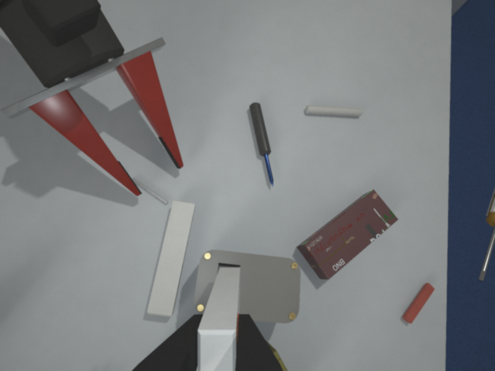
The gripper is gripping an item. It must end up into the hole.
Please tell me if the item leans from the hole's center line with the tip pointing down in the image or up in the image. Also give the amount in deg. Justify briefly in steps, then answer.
Tip at (230, 281)
50 mm back along its center line: (225, 309)
If it were straight, that would be at (239, 282)
The difference has a component of 27.1 px down in the image
At about 2.03 px/mm, that's 27.1 / 2.03 = 13.3 mm
Its rear end leans asin(13.3 / 50) = 15° that way, so its tip points up in the image
So: up, 15°
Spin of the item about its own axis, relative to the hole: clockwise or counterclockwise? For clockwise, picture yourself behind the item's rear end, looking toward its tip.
counterclockwise
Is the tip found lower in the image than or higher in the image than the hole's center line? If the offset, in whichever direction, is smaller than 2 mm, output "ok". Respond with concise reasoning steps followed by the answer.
Tip at (230, 281), hole at (227, 279)
Gap along the axis ≈ 18.2 mm
Pushed straight in, it lands at (227, 281)
Its miss has a component of 2.0 px down in the image
Scale that way ≈ 1.4 px/mm
Offset = 2.0 / 1.4 = 1.4 mm
So: ok
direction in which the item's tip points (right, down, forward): [-0.01, 0.04, 1.00]
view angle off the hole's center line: 5°
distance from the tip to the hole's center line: 1.4 mm
